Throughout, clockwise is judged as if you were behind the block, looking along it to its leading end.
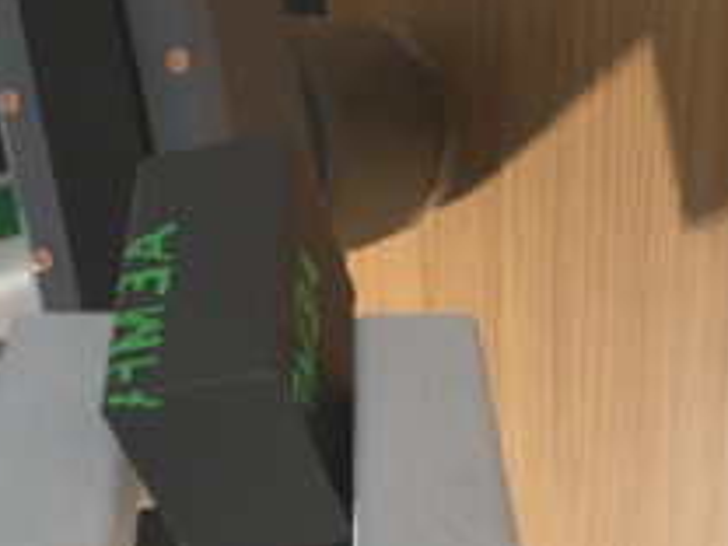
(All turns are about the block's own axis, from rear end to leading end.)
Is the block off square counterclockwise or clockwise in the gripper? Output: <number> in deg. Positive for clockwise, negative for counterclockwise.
-15.6
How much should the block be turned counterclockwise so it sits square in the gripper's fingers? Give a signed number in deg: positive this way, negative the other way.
-15.6
